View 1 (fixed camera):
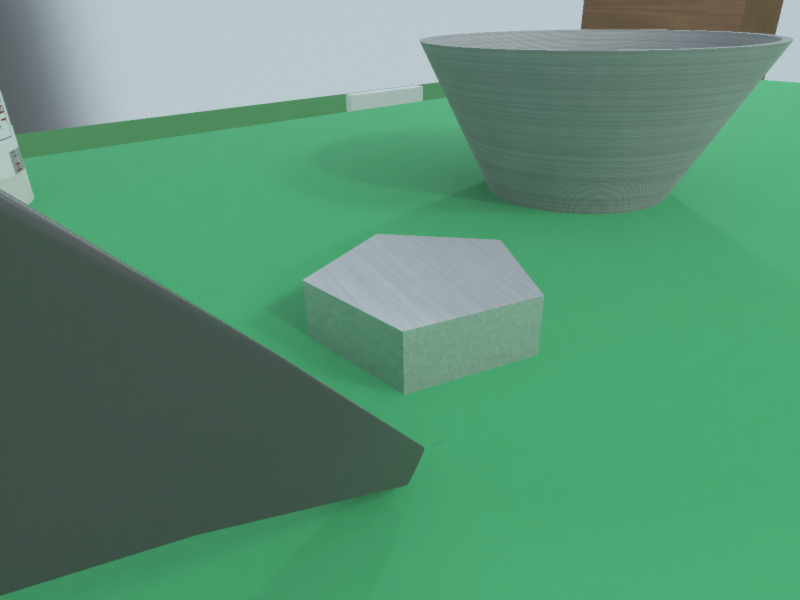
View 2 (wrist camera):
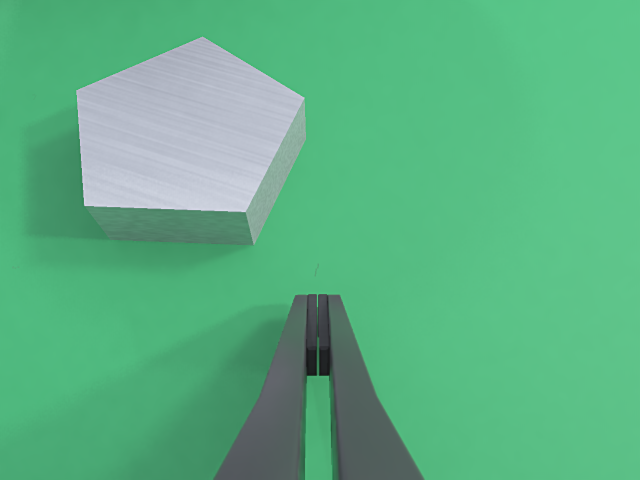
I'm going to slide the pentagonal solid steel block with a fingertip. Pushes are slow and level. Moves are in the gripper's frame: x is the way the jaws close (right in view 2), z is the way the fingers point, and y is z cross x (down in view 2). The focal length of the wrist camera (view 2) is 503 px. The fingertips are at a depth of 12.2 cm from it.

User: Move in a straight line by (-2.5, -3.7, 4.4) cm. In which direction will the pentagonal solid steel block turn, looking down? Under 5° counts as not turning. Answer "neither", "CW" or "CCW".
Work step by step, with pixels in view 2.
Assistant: The push goes from (317, 306) to (231, 123).
In view 2, it goes mostly up.
The center of mass is at (191, 143). Projected to the push's height, it's at (194, 152).
The push's line passes right of the center of mass.
Pushing up, right of the center of mass, turns it counterclockwise.
Answer: CCW
